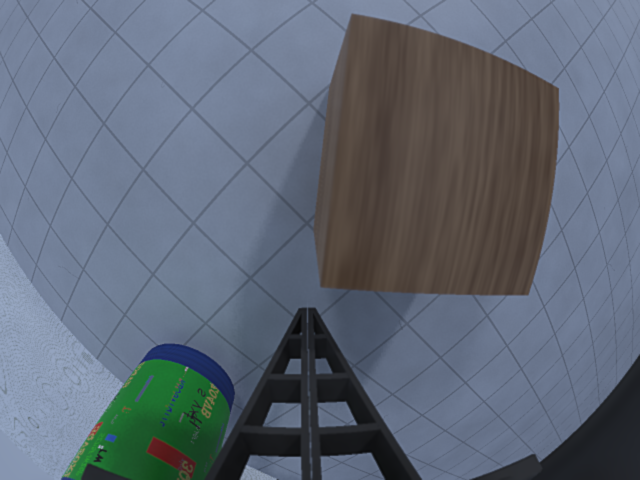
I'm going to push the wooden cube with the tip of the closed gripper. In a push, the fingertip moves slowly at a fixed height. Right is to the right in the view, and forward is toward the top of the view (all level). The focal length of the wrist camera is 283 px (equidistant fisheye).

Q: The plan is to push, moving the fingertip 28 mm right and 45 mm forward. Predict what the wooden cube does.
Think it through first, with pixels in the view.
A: The push goes from (307, 316) to (380, 204).
In the view, it goes mostly up.
The center of mass is at (419, 167). Projected to the push's height, it's at (403, 166).
The push's line passes through the center of mass.
Pushing up, through the center of mass, slides it with almost no turn.
Answer: It slides along with almost no turn.

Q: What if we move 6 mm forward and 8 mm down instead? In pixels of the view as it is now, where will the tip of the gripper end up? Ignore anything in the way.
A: (306, 293)

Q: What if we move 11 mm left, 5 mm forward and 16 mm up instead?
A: (275, 325)
